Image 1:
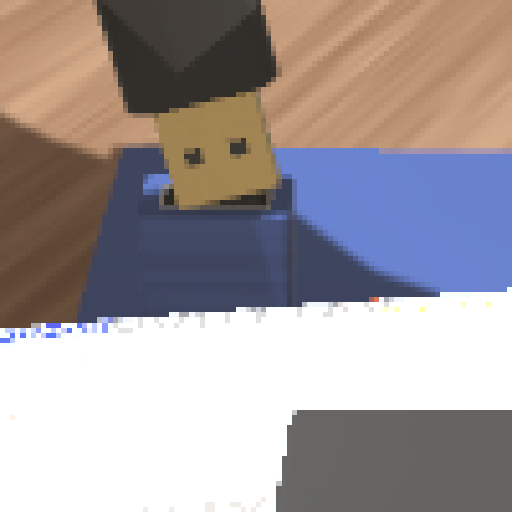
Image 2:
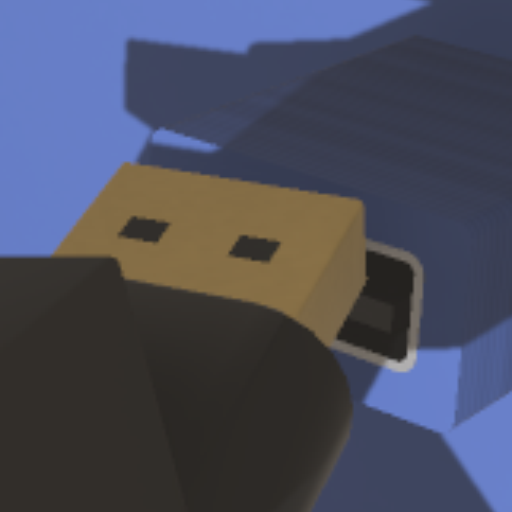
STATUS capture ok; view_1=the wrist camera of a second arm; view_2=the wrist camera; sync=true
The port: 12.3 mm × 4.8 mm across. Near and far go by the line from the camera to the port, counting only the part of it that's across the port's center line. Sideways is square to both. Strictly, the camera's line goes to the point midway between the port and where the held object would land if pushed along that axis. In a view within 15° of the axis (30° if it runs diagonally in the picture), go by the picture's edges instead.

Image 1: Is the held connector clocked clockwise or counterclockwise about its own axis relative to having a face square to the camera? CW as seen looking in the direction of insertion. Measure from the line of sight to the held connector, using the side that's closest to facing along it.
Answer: clockwise
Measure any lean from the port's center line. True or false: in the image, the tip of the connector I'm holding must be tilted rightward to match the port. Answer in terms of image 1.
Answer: False
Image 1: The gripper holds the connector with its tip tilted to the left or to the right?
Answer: The tip is tilted to the right.
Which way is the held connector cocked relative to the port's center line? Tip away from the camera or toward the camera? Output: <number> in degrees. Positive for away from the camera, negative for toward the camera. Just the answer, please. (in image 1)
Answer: -14
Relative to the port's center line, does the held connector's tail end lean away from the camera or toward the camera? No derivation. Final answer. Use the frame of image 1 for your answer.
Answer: away
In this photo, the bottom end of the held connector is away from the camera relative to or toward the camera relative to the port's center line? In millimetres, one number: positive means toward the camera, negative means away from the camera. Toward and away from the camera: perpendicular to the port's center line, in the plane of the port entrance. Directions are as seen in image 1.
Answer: +2.9
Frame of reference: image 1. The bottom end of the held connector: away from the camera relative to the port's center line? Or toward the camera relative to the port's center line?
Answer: toward
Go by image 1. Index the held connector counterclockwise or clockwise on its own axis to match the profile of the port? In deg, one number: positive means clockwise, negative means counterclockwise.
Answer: +2
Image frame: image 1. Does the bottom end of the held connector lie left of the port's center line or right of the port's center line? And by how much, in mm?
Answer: right, 1.7 mm
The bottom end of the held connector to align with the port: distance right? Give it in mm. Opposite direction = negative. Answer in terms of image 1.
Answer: -1.7
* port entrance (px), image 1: (216, 196)
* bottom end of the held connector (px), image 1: (230, 193)
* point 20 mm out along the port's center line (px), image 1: (210, 42)
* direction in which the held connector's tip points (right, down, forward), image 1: [0.24, 0.93, 0.28]
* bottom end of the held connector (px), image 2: (243, 219)
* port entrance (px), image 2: (296, 275)
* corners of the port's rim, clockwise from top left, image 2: (192, 190), (415, 264), (406, 364), (185, 284)
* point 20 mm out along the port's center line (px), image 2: (38, 400)
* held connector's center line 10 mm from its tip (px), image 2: (167, 333)
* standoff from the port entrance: 1.9 mm
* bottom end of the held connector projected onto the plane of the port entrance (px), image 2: (265, 210)
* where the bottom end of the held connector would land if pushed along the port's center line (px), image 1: (231, 208)
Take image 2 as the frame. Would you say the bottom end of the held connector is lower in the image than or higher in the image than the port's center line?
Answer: higher
